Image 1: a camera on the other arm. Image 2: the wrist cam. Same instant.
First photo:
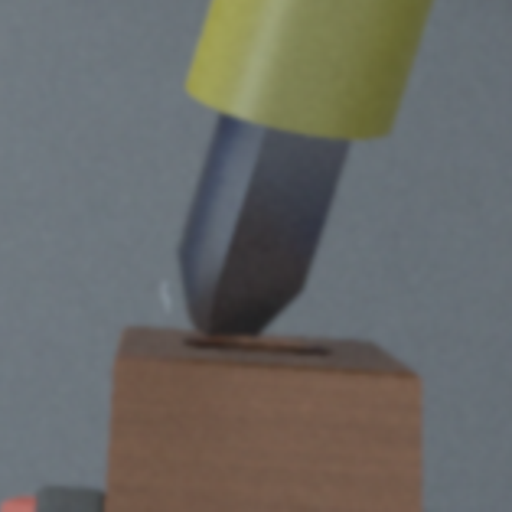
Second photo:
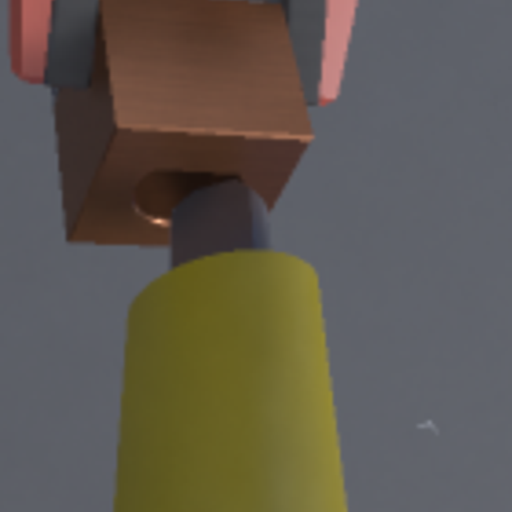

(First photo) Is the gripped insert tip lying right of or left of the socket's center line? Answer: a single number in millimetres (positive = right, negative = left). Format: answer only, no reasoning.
-3.2
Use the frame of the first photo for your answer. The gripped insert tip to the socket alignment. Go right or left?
Right
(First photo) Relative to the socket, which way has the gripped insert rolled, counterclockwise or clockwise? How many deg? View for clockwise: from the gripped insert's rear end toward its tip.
33.5° counterclockwise
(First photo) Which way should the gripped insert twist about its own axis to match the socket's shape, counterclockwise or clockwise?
Clockwise
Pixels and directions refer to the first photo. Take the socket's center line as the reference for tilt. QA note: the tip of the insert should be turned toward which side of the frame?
Right
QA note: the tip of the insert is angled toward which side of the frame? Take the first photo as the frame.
Left
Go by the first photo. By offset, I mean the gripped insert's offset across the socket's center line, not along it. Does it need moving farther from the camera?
Yes.
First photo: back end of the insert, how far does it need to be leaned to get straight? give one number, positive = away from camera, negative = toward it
+20.3°
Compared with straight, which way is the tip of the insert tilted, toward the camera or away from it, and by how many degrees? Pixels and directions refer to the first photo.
Away from the camera, 20.3°
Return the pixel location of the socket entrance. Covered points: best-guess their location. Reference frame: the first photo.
(257, 346)
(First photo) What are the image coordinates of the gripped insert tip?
(222, 325)
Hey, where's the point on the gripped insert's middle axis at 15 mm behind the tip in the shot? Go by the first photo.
(272, 168)
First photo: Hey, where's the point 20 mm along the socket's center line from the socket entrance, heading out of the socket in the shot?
(263, 118)
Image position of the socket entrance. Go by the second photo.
(187, 192)
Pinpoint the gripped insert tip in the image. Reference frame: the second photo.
(219, 197)
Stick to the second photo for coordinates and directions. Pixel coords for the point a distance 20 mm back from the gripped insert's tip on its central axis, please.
(221, 296)
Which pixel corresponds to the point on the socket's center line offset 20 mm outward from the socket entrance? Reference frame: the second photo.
(212, 339)
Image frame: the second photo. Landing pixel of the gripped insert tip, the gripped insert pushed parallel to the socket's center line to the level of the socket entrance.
(217, 185)
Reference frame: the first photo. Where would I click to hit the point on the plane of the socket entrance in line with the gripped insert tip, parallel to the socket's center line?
(221, 346)
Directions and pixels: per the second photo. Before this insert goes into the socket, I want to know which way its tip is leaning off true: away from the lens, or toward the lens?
Away from the lens
